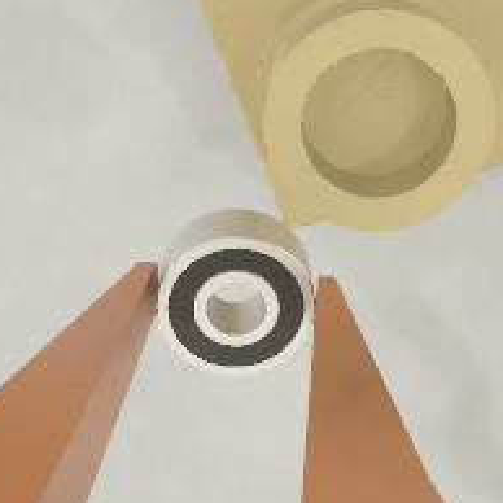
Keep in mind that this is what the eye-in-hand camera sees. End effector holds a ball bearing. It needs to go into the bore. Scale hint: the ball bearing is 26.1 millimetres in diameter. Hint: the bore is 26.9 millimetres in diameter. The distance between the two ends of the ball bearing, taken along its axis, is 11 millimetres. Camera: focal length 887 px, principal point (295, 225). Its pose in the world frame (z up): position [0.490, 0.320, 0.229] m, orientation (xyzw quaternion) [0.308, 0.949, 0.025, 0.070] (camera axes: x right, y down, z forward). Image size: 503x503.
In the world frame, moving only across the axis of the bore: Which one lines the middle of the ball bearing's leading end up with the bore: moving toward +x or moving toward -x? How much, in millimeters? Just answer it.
-x, 34.3 mm

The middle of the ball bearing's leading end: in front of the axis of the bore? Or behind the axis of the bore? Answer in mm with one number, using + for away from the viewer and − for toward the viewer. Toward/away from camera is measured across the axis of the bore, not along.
+24.0

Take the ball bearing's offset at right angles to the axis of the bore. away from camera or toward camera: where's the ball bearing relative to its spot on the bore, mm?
away from camera, 24.0 mm

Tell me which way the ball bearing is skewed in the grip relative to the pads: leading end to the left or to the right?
left

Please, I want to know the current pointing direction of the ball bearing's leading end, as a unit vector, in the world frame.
[-0.05, -0.37, -0.93]

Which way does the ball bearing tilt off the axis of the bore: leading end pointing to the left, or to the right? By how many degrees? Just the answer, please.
left, 4 degrees

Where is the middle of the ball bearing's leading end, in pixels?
(235, 277)

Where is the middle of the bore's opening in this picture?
(379, 126)

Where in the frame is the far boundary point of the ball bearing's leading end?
(239, 341)

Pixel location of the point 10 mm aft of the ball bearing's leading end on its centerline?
(236, 305)

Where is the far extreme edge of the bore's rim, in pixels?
(377, 198)

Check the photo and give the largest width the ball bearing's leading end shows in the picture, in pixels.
150 px

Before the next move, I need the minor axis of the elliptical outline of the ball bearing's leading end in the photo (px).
132 px

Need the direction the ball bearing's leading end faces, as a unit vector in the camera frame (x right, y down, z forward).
[-0.07, -0.41, 0.91]

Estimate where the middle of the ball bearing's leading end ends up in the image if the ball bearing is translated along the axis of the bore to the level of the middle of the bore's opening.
(239, 254)
